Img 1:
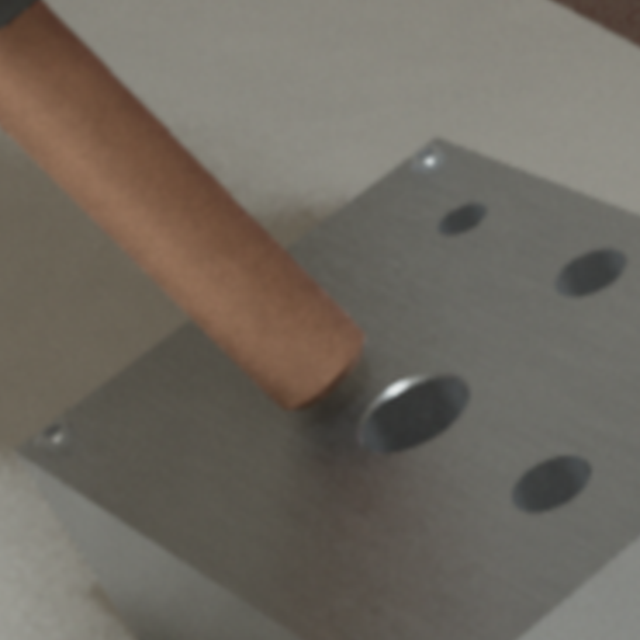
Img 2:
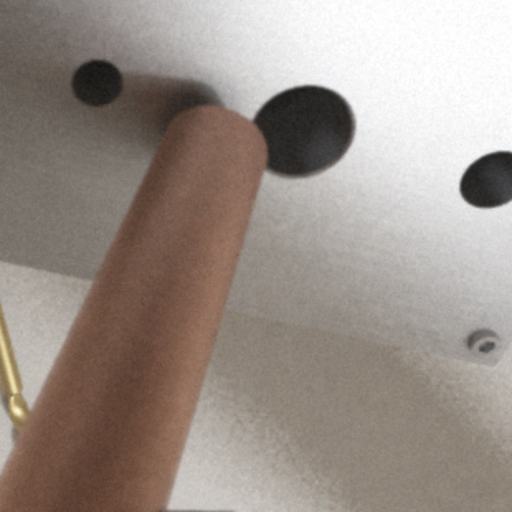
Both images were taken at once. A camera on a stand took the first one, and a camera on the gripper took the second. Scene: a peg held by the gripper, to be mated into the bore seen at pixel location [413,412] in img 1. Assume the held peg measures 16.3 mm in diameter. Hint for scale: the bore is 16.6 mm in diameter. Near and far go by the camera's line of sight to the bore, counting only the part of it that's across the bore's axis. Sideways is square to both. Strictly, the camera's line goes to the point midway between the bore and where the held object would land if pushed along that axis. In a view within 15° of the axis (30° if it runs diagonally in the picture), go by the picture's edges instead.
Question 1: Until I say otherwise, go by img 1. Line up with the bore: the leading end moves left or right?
Right
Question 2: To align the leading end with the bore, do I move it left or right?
Right
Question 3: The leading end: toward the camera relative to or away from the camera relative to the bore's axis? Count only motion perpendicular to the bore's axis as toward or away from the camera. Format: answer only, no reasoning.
Away
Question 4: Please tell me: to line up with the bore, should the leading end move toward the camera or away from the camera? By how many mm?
12 mm toward
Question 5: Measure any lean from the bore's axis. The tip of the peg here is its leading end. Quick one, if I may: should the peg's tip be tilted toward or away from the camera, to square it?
Away
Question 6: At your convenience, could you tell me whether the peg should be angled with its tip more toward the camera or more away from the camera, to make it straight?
Away
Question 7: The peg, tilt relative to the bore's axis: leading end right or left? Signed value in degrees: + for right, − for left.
15
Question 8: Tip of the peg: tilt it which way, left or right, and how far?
15° to the left
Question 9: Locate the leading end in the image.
[330, 377]
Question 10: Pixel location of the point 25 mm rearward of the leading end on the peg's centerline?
[209, 254]
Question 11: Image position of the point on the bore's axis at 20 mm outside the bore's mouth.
[354, 303]
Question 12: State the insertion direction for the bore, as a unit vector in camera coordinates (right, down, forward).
[0.31, 0.73, 0.61]
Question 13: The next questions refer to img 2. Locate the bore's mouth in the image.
[301, 133]
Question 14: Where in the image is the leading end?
[216, 145]
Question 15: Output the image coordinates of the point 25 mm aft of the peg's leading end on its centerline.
[179, 241]
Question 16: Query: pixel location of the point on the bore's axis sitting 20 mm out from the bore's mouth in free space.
[337, 198]
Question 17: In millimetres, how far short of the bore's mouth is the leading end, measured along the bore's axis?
4 mm
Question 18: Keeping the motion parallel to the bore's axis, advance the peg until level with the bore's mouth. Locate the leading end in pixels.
[212, 132]
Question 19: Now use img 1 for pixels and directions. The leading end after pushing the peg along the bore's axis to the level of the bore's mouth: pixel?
[343, 400]
